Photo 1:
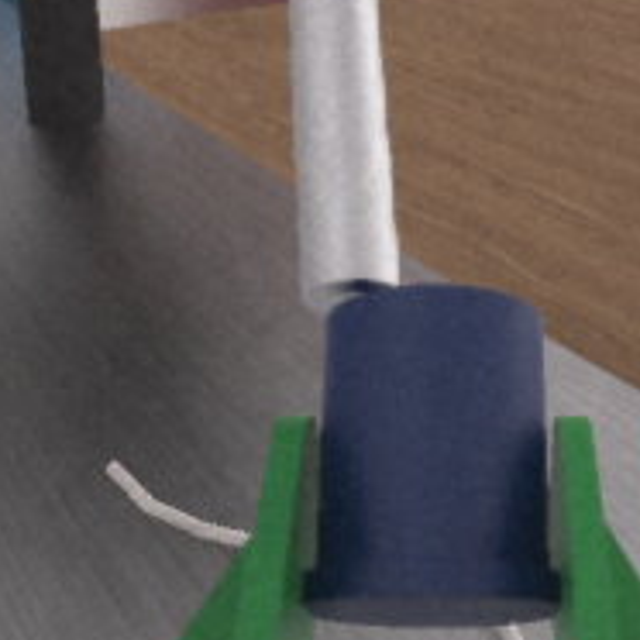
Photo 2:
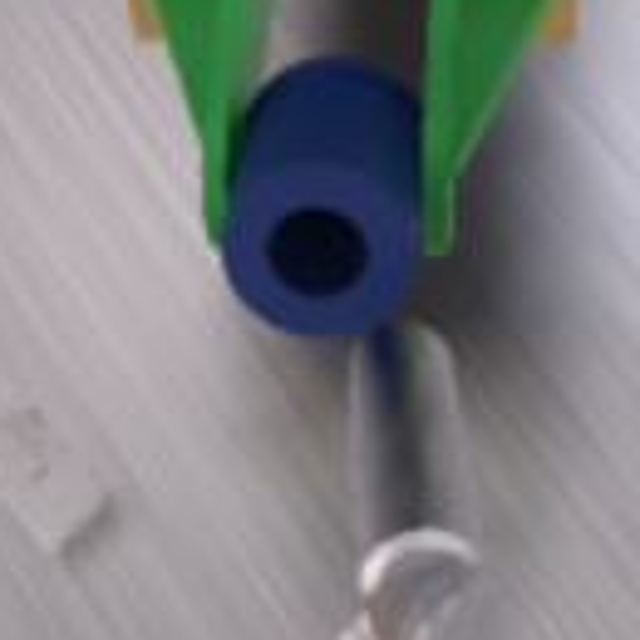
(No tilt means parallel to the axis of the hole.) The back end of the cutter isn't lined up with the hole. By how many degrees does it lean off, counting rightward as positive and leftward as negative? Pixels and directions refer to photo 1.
-5.8°
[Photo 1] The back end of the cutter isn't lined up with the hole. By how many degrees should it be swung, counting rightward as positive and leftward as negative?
+5.8°
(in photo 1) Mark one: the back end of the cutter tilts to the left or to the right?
left
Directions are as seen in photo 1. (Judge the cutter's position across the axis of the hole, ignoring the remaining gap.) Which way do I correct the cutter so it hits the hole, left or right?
right
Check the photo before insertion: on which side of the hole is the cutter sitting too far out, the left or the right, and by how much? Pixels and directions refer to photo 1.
The left, 7.9 mm
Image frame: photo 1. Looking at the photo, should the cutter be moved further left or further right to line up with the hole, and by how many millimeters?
Further right, 7.9 mm
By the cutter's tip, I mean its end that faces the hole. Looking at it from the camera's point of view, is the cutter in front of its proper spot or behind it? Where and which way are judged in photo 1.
behind
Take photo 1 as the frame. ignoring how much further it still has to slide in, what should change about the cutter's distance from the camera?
make it closer
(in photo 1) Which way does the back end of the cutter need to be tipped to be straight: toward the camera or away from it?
The back end needs to be tipped away from the camera.
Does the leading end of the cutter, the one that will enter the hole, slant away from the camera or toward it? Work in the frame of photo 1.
away
